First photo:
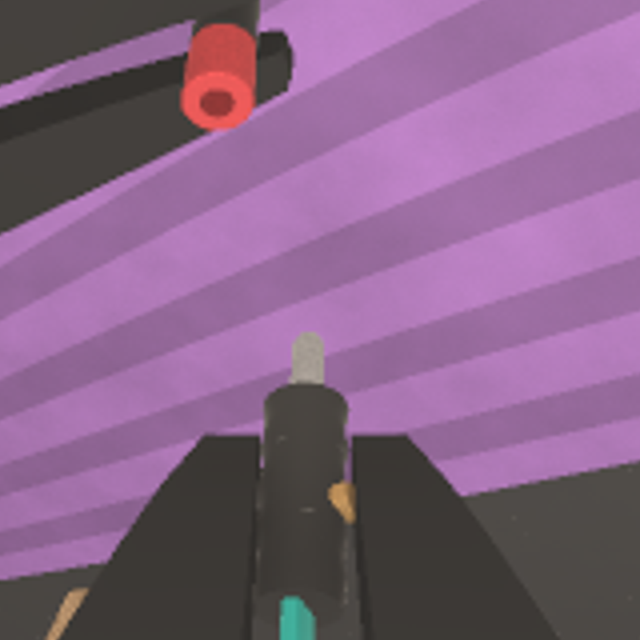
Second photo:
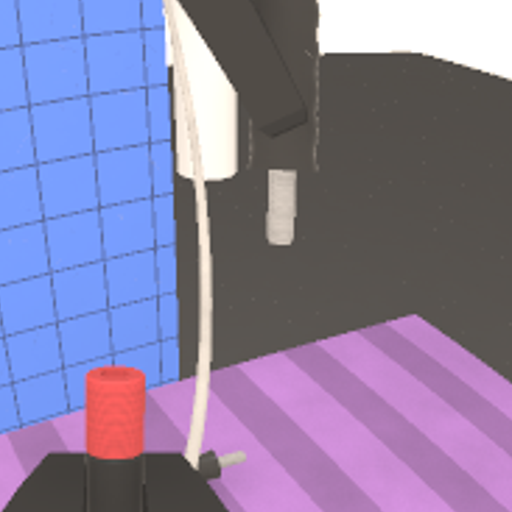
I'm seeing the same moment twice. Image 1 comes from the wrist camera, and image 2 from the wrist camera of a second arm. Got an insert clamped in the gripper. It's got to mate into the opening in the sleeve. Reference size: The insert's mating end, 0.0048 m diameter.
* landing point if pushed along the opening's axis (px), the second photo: (272, 368)
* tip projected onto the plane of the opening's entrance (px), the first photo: (308, 233)
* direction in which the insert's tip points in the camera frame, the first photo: [0.02, -0.80, 0.60]
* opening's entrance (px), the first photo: (217, 103)
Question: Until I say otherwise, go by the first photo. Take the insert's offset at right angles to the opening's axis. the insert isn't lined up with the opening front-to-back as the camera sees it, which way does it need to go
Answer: forward, toward the camera
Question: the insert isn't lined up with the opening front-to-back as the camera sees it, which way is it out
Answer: back, away from the camera
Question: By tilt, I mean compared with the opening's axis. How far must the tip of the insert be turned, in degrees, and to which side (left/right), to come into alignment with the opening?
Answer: 2.0 degrees, left
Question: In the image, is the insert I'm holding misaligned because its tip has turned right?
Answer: Yes
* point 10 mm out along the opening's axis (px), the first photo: (213, 143)
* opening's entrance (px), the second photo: (115, 373)
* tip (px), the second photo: (280, 243)
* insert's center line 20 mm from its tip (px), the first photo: (304, 445)
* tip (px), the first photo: (308, 339)
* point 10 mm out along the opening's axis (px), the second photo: (115, 319)
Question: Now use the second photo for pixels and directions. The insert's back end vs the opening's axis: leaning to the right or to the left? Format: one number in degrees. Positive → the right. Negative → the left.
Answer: -0.5
